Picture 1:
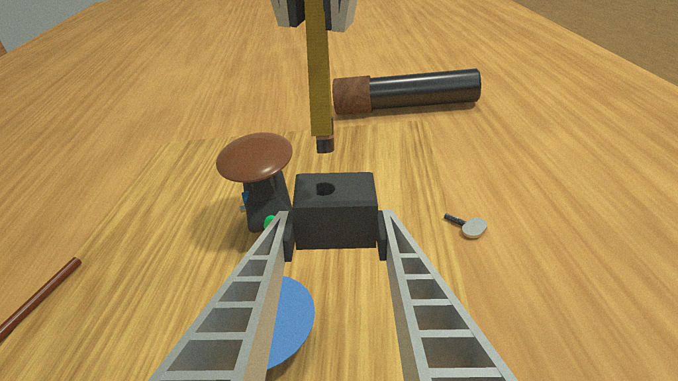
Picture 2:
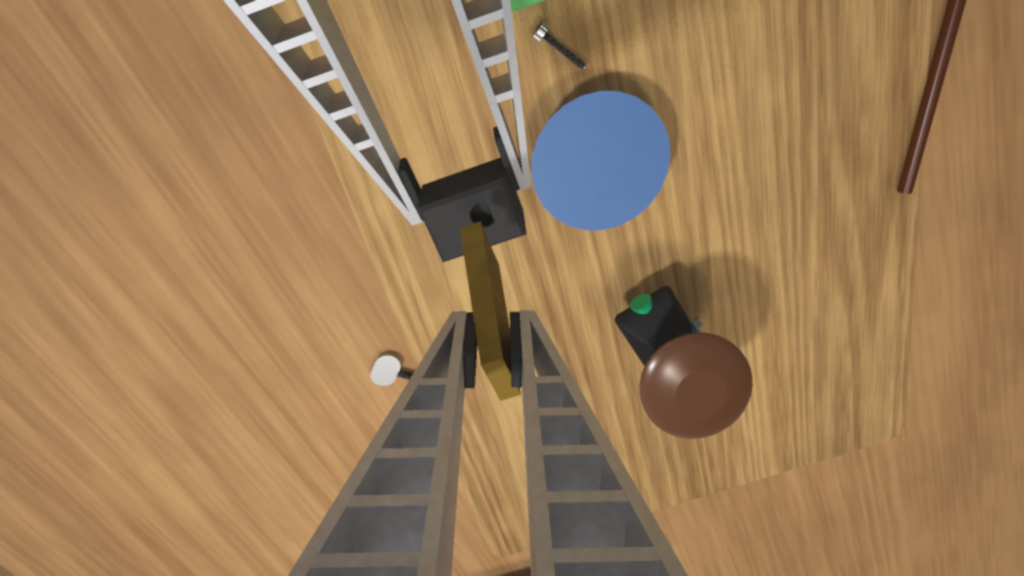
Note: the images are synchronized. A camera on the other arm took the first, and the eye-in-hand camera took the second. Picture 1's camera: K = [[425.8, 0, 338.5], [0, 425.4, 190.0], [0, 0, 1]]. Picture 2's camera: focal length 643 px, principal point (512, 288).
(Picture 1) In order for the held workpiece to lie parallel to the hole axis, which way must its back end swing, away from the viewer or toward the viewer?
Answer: Toward

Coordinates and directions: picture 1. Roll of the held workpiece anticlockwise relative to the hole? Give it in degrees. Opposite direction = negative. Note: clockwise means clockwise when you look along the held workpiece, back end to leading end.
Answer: -1

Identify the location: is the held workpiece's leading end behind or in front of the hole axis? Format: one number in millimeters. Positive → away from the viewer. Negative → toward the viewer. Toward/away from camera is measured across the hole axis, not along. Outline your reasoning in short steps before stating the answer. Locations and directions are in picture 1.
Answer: Picture 1: leading end at (323, 150), hole at (323, 188)
Picture 2: leading end at (477, 231), hole at (483, 215)
Let g be the gap along the axis, d the offset away from picture 1's camera, and s the offset to the right in picture 1
s ≈ 0.5 mm
In picture 1 it looks 9.5 mm out along the axis: 0.82 g + 0.57 d = 9.5
In picture 2 it looks 3.6 mm out along the axis: 0.41 g + 0.85 d + 0.34 s = 3.6
Solving: g = 13.2 mm, d = -2.3 mm
Answer: -2.3
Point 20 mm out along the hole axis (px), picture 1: (320, 122)
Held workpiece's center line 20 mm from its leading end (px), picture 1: (319, 68)
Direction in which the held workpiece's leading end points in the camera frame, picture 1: [0.04, 0.93, 0.35]
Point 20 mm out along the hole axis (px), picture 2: (483, 253)
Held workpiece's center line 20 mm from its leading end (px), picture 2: (487, 293)
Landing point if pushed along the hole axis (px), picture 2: (477, 208)
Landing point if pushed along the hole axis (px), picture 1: (325, 193)

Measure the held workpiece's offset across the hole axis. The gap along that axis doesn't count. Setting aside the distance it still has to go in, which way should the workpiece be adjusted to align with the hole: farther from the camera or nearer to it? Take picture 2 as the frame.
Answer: Farther

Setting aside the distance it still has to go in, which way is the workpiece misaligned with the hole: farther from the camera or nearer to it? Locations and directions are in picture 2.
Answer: Nearer
